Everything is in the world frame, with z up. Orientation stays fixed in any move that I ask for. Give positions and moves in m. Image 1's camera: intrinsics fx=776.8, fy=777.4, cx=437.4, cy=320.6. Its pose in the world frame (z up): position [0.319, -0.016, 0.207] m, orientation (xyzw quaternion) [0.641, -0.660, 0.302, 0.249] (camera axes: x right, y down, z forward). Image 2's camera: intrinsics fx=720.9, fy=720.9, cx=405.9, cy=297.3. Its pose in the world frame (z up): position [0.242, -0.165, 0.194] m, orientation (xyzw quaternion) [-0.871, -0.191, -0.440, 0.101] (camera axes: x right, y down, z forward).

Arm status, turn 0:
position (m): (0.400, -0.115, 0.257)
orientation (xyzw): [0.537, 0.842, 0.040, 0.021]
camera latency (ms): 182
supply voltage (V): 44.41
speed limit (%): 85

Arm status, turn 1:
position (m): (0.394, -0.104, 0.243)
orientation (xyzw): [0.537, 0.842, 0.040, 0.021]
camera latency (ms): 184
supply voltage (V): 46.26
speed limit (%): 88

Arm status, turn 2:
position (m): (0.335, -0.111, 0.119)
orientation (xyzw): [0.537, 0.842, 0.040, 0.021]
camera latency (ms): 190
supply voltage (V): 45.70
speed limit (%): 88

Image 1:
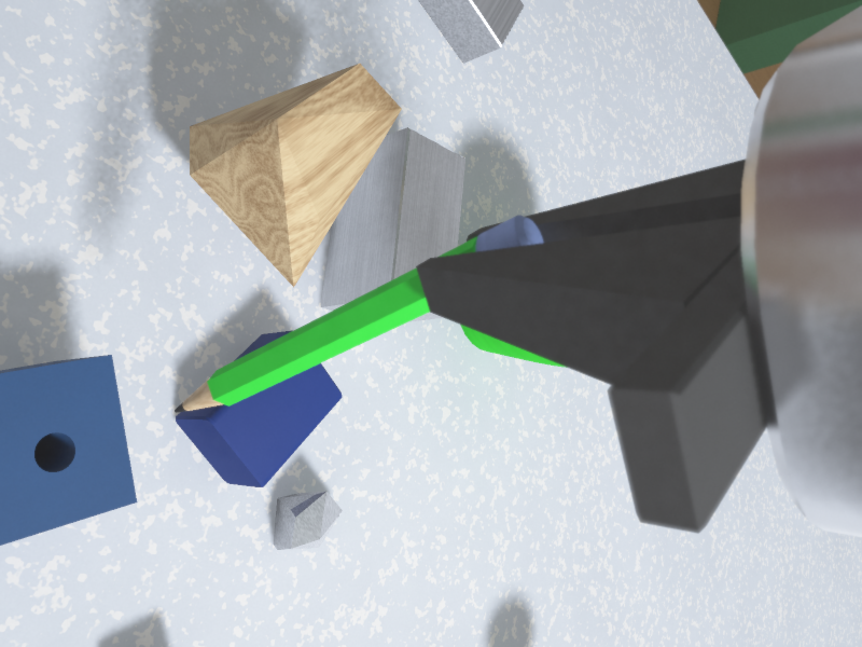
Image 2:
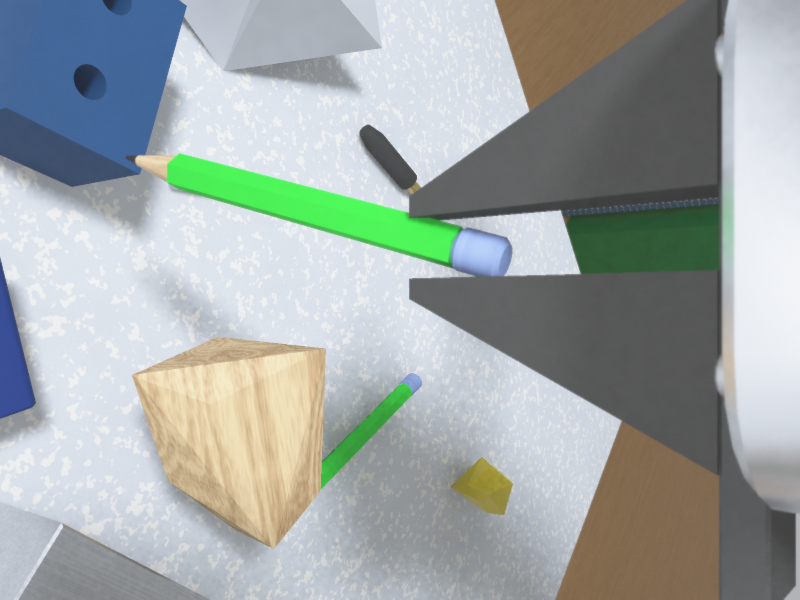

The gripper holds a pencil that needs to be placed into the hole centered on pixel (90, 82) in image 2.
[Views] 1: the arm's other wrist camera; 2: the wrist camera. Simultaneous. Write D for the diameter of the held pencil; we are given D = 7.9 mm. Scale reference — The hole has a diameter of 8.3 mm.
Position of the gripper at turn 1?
(0.394, -0.104, 0.243)

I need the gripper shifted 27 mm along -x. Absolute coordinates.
(0.308, -0.111, 0.119)

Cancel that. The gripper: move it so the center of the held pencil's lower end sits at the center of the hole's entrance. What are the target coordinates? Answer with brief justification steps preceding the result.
Now at (0.335, -0.111, 0.119)
Move by (-0.007, 0.019, -0.017)
x: 0.335 - 0.007 = 0.328
y: -0.111 + 0.019 = -0.092
z: 0.119 - 0.017 = 0.102
So: (0.328, -0.092, 0.102)
